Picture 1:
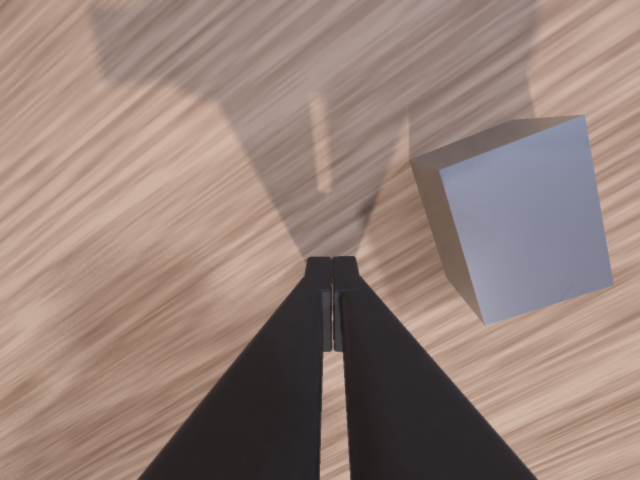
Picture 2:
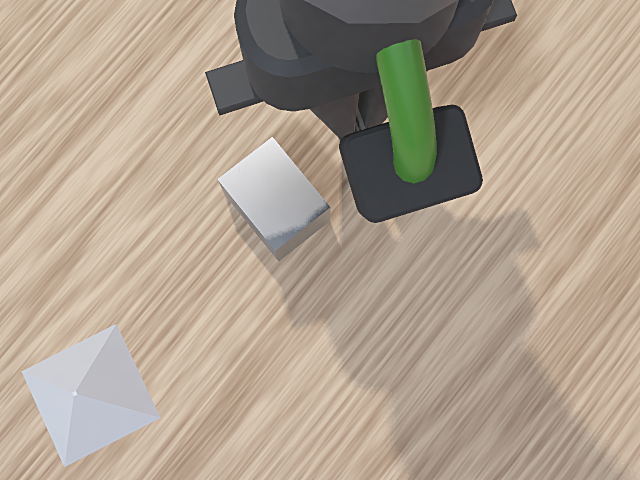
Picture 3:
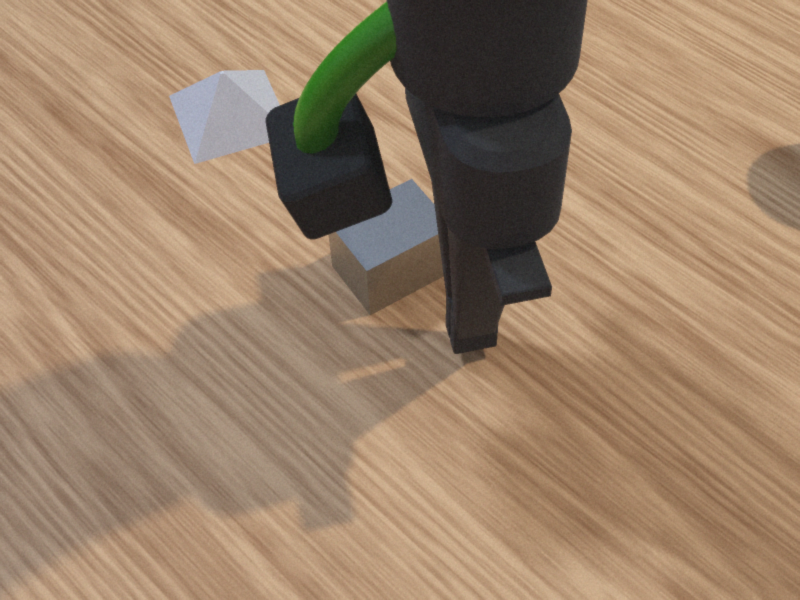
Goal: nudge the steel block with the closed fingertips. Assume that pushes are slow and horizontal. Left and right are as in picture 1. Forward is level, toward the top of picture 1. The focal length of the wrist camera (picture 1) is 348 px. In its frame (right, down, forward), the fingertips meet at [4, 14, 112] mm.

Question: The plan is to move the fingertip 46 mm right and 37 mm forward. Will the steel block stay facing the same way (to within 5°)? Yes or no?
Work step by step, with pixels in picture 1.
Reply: The push goes from [332, 282] to [494, 166].
In picture 1, it goes mostly right.
The center of mass is at [499, 215]. Projected to the push's height, it's at [486, 208].
The push's line passes above the center of mass.
Pushing right, above the center of mass, turns it clockwise.
Answer: No
